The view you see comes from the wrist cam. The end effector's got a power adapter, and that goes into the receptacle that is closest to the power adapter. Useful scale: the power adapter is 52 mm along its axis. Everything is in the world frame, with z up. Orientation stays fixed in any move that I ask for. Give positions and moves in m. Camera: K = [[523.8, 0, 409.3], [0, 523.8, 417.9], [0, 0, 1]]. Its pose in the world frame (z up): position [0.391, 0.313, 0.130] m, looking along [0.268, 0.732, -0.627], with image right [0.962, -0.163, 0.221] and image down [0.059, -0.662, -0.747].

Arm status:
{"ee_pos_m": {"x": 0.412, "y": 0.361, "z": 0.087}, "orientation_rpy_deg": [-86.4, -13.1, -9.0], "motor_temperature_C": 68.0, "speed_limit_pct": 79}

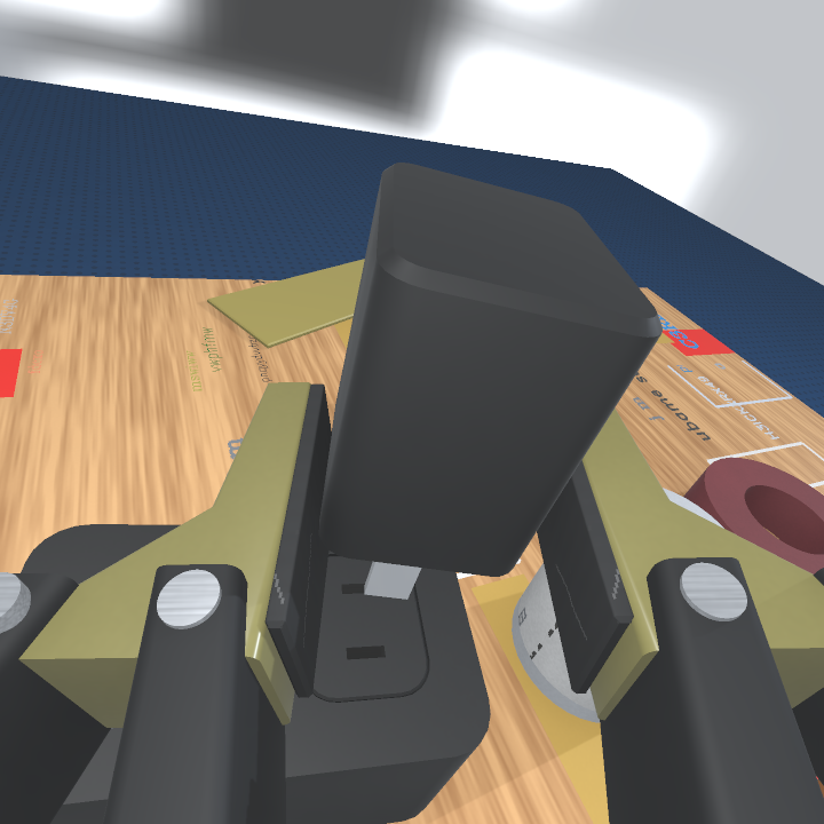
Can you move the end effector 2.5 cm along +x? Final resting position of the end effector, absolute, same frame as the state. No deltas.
{"x": 0.437, "y": 0.361, "z": 0.087}
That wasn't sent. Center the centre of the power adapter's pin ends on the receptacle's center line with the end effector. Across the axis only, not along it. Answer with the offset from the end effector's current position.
{"x": 0.001, "y": 0.003, "z": 0.000}
